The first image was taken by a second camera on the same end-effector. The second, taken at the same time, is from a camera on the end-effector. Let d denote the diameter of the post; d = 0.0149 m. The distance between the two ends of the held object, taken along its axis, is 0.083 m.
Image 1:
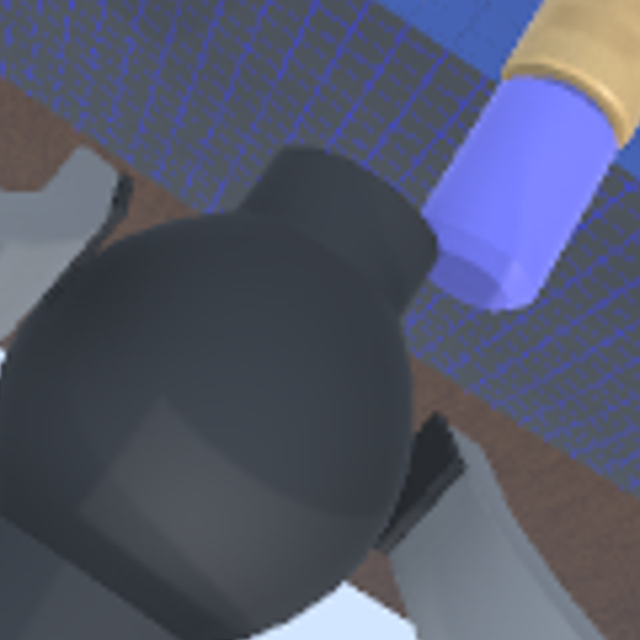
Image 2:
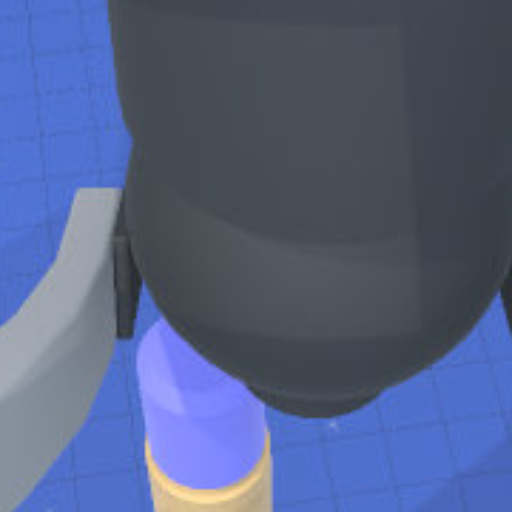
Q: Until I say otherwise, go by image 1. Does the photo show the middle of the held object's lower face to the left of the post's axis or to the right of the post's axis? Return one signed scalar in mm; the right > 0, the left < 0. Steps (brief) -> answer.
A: Leading end at (357, 206), post at (462, 280)
Gap along the axis ≈ 0.3 mm
Pushed straight on, it lands at (359, 204)
Its miss has a component of 127.8 px to the left
Scale that way ≈ 9.7 px/mm
Offset = 127.8 / 9.7 = 13.2 mm
So: -13.2
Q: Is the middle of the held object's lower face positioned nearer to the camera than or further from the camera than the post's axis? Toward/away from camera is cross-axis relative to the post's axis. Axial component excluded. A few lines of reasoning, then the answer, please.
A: Image 1: leading end at (357, 206), post at (462, 280)
Image 2: leading end at (315, 344), post at (199, 351)
Let g be the gap along the axis, d the offset away from image 1's camera, and s the offset to the right in image 1
s ≈ -13.2 mm
In image 1 it looks -1.0 mm out along the axis: 0.93 g + 0.37 d + 0.02 s = -1.0
In image 2 it looks -0.4 mm out along the axis: 0.5 g + 0.85 d - 0.15 s = -0.4
Solving: g = 0.4 mm, d = -3.0 mm
So: nearer
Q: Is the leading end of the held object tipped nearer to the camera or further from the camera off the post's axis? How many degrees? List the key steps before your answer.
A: If it were straight, the held object would be seen about 68° from end-on
It's seen about 69° from end-on
Its tail end leans 69 - 68 = 1° further from the camera, so its leading end points nearer to the camera
So: nearer, 1 degree
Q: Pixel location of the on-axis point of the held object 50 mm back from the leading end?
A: (68, 612)
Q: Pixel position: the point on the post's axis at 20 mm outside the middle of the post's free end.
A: (362, 439)
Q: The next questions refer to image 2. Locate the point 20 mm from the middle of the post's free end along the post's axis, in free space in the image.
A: (190, 255)
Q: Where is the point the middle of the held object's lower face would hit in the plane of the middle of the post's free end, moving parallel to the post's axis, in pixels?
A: (315, 345)
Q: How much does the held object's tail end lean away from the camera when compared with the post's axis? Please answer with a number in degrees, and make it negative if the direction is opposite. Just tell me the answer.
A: 1
